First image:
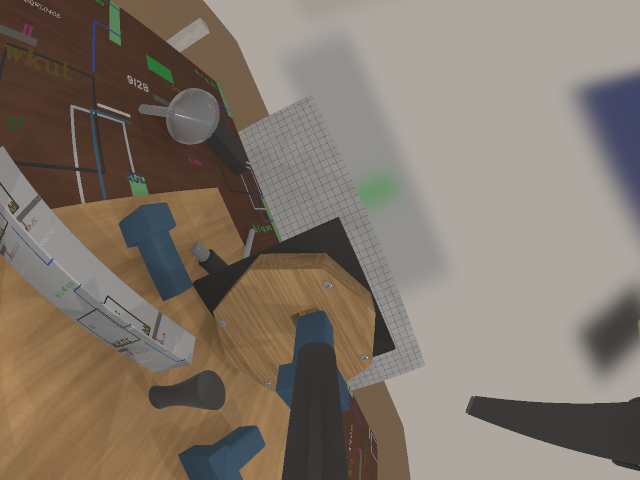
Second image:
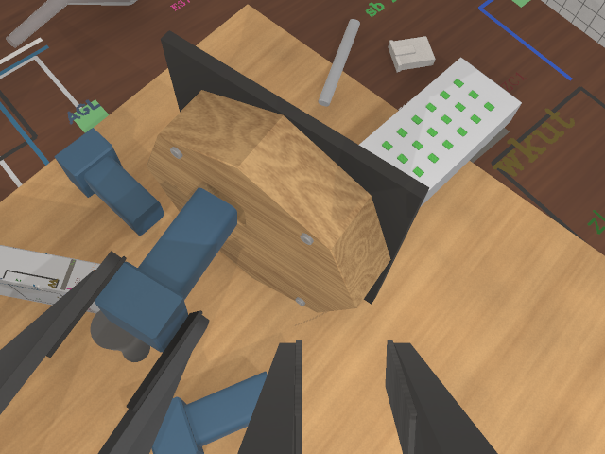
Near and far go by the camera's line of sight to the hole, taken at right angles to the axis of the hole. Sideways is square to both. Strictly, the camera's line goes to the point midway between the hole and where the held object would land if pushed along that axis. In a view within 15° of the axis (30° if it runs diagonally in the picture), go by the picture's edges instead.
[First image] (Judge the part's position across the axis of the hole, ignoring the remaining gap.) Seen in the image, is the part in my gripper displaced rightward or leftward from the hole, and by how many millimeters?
Rightward, 3.7 mm
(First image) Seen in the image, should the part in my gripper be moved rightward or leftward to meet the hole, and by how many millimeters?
Leftward, 3.7 mm
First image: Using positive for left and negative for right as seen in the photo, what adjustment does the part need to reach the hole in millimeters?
+3.7 mm
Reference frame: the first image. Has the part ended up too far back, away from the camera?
No
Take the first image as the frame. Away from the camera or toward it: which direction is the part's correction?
Away from the camera.
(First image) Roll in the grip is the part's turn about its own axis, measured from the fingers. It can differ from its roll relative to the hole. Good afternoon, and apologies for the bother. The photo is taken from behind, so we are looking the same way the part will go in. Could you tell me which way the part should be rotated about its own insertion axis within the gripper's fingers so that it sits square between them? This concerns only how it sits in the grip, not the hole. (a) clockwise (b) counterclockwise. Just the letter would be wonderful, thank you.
a
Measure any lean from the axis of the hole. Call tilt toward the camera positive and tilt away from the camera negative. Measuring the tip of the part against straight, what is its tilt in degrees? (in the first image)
+4.1°
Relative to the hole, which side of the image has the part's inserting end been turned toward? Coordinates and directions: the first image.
Left
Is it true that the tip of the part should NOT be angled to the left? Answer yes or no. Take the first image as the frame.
yes
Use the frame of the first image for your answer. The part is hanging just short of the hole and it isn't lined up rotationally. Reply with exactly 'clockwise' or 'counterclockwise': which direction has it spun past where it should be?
clockwise
